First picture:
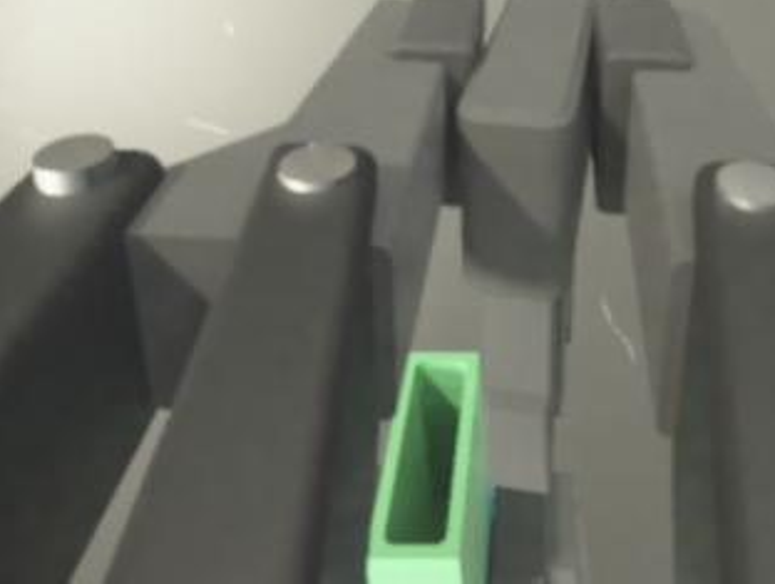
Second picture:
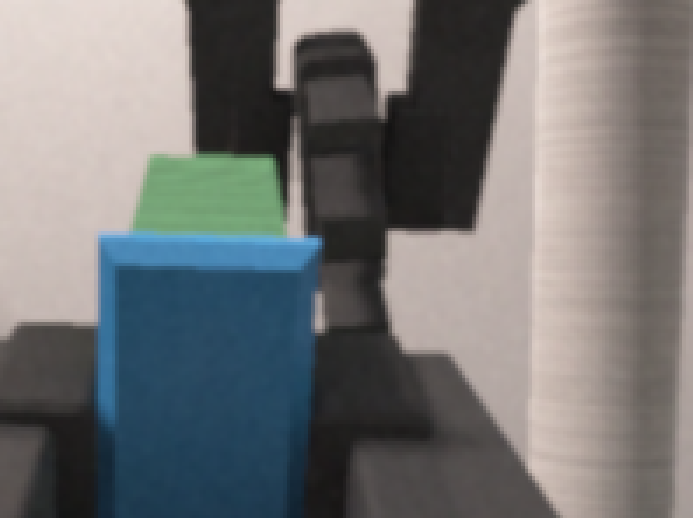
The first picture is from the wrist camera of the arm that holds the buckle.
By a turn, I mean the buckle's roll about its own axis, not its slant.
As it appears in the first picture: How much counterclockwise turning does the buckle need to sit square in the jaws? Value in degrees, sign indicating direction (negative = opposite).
7
